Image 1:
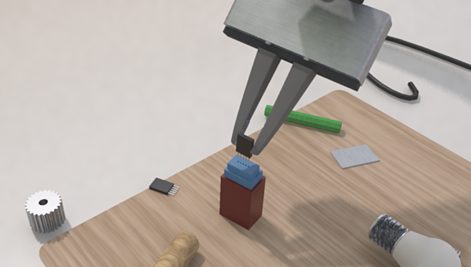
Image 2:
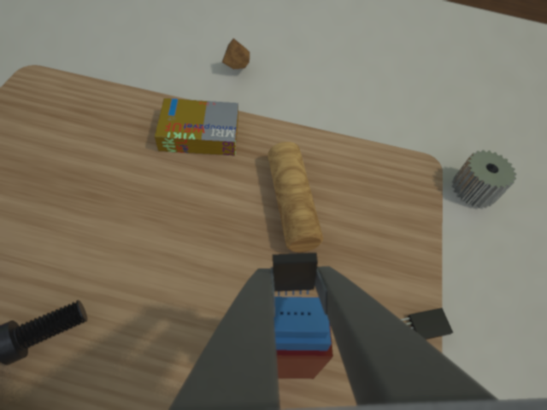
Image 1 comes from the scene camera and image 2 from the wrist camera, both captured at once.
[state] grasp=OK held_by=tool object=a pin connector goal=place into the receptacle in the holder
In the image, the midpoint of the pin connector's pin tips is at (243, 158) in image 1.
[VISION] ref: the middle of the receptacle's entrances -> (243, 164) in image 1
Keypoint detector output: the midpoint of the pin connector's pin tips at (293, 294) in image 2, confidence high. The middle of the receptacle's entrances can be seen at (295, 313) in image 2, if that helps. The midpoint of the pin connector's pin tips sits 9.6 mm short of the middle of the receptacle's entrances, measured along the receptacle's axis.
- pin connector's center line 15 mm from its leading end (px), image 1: (244, 146)
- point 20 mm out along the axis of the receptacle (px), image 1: (243, 146)
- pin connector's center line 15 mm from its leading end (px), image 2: (294, 274)
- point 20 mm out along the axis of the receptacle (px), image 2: (302, 289)
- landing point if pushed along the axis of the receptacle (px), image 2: (290, 305)
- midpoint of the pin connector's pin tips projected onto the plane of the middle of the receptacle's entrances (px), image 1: (243, 167)
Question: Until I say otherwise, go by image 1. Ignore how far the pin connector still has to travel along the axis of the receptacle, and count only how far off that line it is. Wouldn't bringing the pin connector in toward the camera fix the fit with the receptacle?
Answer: No
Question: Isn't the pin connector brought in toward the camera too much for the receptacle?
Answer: Yes
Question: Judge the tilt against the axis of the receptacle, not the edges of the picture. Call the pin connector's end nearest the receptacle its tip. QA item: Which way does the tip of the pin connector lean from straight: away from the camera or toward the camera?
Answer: The tip leans 3.0° away from the camera.
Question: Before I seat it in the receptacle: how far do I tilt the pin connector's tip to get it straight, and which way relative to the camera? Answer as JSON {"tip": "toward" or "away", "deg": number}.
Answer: {"tip": "toward", "deg": 3.0}
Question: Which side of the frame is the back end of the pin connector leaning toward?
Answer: Right
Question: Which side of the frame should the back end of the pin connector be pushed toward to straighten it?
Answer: Left
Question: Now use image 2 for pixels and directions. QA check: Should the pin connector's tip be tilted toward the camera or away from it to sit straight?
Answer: The tip should be tilted 1.5° toward the camera.
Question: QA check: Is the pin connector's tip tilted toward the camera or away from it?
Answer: The tip is tilted 1.5° away from the camera.
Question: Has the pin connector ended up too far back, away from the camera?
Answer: Yes
